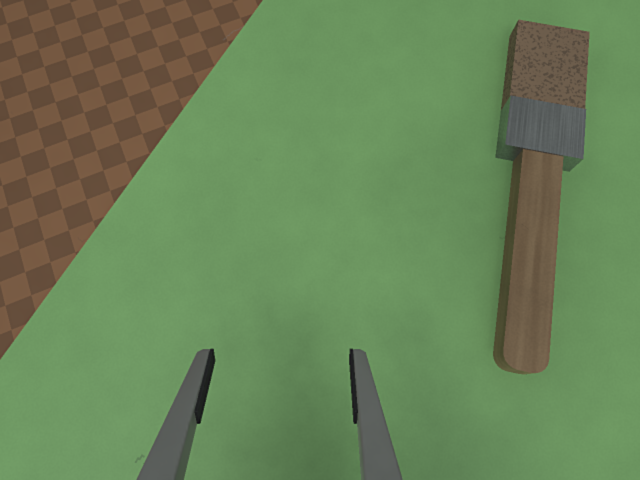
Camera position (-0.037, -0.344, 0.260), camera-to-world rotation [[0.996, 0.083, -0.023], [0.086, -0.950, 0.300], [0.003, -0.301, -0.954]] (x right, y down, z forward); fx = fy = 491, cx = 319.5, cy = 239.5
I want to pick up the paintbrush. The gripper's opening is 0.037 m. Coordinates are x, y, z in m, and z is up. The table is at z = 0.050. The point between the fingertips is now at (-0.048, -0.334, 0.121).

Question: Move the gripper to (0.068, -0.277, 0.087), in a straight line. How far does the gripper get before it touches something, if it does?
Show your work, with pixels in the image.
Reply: Path of the gripper's tip: (282, 354) to (615, 231)
Height above the table: 0.071 m to 0.037 m
Nothing is in the way.
Answer: All the way

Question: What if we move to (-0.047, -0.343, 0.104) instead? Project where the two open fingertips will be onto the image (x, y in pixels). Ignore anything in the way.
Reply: (227, 388) and (349, 388)

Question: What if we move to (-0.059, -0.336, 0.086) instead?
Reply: (203, 366) and (311, 366)

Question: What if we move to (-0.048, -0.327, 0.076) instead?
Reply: (242, 345) and (342, 345)
